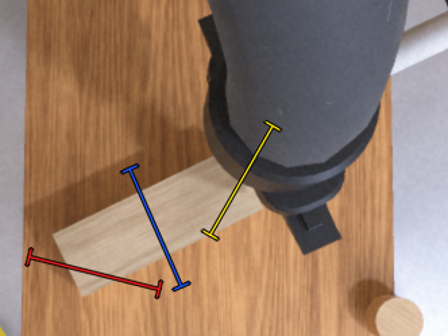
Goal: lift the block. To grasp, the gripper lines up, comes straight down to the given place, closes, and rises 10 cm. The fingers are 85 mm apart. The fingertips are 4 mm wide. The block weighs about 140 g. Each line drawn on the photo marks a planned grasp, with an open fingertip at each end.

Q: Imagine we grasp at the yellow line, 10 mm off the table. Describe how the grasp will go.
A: A finger hits the block on the way in.
